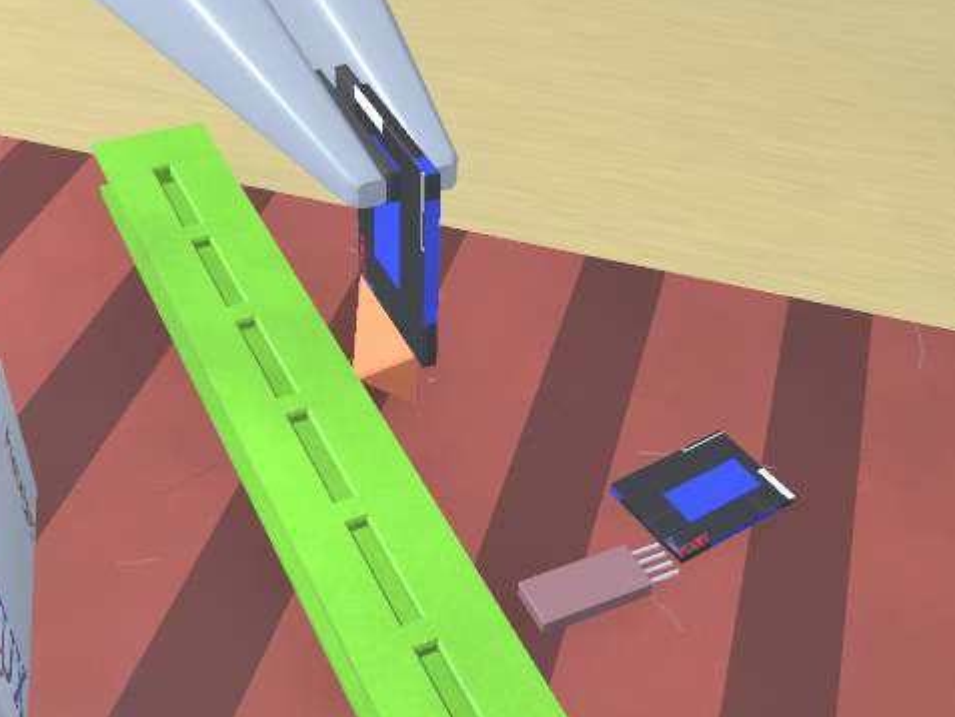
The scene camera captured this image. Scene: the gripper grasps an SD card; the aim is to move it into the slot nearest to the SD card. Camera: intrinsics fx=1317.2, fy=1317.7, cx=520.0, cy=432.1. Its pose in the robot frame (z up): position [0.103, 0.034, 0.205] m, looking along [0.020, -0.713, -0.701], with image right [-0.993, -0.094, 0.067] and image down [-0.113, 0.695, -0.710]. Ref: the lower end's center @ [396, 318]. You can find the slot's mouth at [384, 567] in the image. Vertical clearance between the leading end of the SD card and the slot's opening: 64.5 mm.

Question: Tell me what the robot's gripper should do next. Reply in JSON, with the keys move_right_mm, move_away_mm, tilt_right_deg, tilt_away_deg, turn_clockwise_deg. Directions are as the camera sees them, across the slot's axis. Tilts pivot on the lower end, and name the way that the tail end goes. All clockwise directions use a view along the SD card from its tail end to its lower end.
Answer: {"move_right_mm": -2.2, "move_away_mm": 5.6, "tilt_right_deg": 0, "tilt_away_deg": -1, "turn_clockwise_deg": 0}
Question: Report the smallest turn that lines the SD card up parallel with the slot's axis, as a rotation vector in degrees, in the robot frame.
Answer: [-1, 0, 0]
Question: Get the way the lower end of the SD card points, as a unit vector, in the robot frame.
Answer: [-0.01, 0.01, -1.00]
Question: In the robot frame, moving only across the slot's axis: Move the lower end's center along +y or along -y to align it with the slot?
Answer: -y
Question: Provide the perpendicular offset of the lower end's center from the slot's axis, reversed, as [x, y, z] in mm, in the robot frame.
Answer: [3.1, -5.2, 0.0]
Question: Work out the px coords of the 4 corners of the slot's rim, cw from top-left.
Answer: [348, 523], [366, 517], [422, 615], [402, 622]
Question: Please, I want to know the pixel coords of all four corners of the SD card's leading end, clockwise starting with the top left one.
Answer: [359, 273], [372, 270], [436, 365], [423, 369]
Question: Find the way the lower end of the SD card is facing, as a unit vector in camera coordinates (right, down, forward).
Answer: [-0.06, 0.72, 0.69]
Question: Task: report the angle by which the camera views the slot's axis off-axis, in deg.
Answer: 39°
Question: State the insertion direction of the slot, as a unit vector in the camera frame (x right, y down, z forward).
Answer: [-0.07, 0.71, 0.70]
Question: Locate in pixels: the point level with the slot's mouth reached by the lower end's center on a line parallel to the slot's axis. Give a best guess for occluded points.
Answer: [396, 591]
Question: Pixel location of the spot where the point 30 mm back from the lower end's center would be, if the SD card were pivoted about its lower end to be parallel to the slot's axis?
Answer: [396, 141]
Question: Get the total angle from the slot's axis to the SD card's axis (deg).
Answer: 1°
